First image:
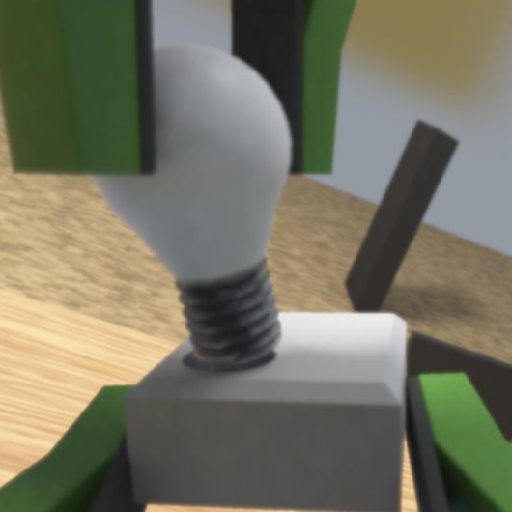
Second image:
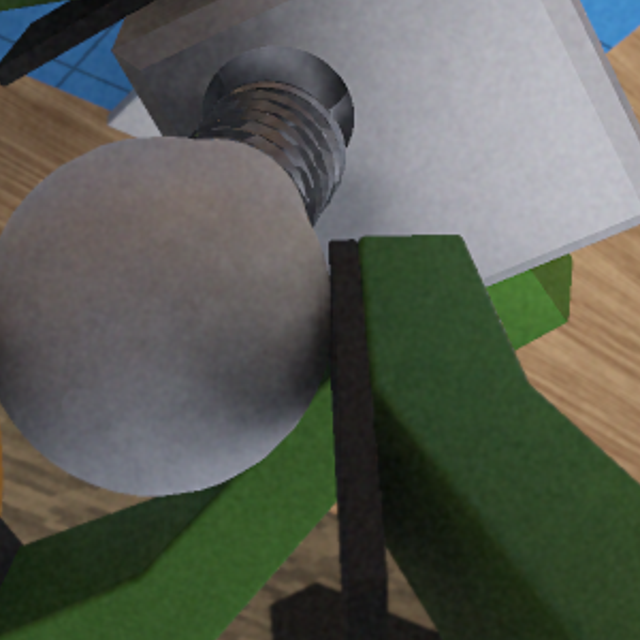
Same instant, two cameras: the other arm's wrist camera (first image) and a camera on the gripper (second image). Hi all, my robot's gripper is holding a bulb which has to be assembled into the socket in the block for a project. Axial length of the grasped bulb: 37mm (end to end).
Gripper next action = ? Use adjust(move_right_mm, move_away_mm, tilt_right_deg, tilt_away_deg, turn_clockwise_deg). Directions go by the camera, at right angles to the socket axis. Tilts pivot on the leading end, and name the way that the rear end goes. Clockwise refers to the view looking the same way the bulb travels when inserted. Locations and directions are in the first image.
adjust(-1.3, 1.1, 10, 10, 0)

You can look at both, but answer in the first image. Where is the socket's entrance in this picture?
x=229, y=356

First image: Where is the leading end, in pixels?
x=238, y=344

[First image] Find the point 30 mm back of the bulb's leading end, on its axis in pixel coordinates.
x=182, y=114

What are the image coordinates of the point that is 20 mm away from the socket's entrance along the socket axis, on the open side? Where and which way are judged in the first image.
x=221, y=205

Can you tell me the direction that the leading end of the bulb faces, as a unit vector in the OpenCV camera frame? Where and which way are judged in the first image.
[0.16, 0.91, 0.39]

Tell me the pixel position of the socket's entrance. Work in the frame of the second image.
x=277, y=116

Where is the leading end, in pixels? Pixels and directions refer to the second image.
x=277, y=145

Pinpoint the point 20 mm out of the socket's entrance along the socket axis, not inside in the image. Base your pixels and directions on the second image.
x=260, y=239

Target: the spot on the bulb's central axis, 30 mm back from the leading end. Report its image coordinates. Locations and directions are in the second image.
x=134, y=345

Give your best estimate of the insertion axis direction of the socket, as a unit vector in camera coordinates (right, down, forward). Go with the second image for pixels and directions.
[0.06, -0.36, 0.93]

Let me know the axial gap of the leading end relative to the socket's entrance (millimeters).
1.9 mm

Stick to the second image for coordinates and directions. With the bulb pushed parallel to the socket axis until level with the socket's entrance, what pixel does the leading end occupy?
x=279, y=134

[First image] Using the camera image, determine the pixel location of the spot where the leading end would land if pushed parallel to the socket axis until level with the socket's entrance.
x=239, y=358
